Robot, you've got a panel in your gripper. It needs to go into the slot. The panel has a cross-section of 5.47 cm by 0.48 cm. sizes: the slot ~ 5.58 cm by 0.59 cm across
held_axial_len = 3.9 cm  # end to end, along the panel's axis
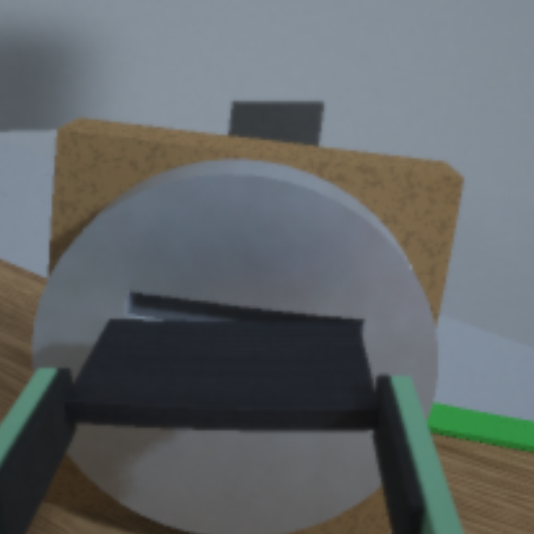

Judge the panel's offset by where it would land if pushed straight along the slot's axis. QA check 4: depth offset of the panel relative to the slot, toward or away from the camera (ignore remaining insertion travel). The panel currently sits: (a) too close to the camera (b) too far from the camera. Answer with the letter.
a

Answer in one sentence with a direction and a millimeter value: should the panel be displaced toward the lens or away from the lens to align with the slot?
It should be displaced 2 mm away from the lens.

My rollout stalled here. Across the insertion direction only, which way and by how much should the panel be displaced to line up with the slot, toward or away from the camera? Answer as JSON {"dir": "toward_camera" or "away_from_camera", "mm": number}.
{"dir": "away_from_camera", "mm": 2}

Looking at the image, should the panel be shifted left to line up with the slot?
No

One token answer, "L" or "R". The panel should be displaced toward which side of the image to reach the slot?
R

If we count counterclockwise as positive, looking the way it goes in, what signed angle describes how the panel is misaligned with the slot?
7°
